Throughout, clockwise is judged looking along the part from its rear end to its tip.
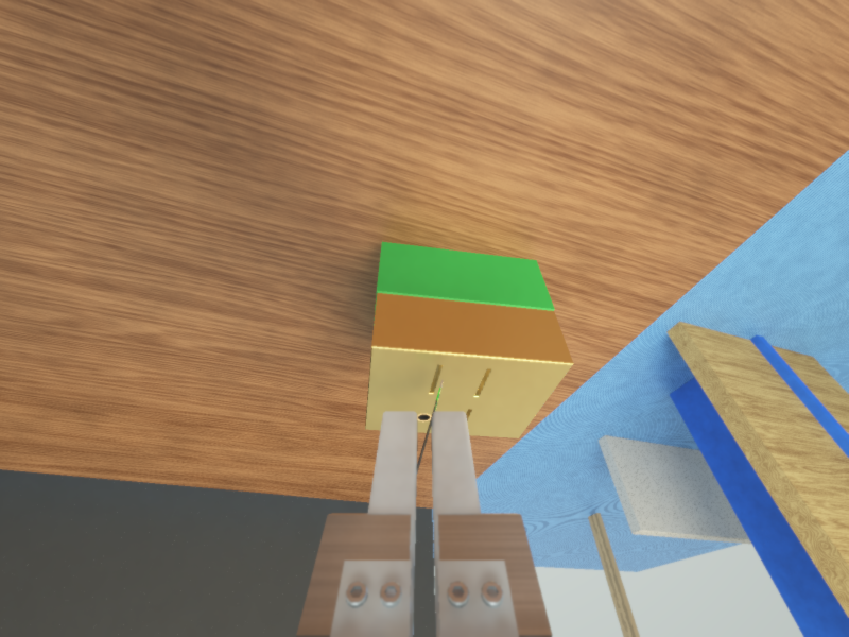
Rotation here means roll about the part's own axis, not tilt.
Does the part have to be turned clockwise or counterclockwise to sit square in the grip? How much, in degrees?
6 deg counterclockwise
